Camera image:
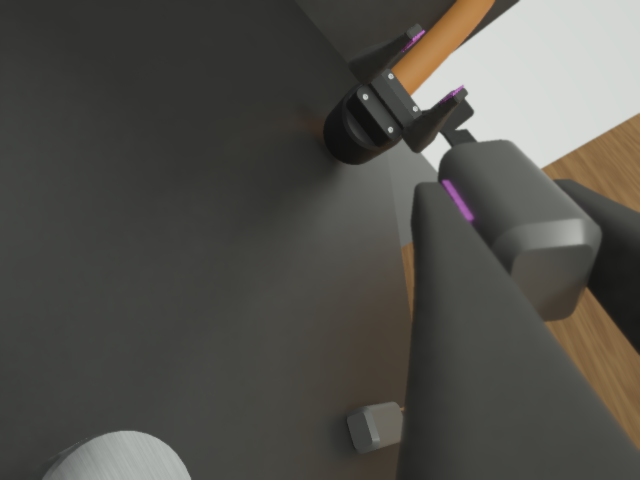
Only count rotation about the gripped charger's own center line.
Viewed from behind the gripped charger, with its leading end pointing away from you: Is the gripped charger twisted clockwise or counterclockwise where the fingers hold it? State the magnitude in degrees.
Counterclockwise, 5.7°
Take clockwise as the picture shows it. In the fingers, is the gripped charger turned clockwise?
No
